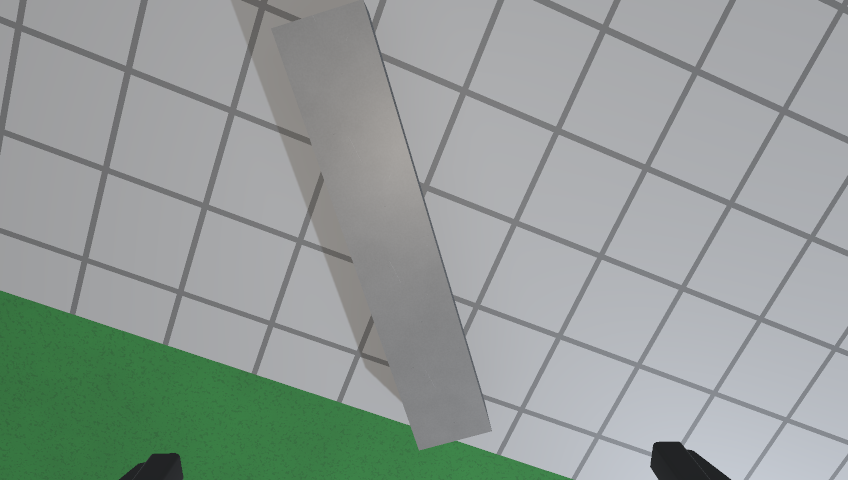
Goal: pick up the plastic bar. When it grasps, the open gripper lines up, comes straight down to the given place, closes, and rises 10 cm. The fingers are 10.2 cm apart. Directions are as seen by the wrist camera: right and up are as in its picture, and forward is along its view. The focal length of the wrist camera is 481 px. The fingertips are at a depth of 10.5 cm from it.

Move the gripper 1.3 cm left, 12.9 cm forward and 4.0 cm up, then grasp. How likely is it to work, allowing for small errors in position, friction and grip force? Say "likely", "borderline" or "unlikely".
borderline

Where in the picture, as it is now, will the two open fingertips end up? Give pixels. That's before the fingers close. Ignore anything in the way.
[288, 258] and [498, 255]

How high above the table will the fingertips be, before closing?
2.9 cm
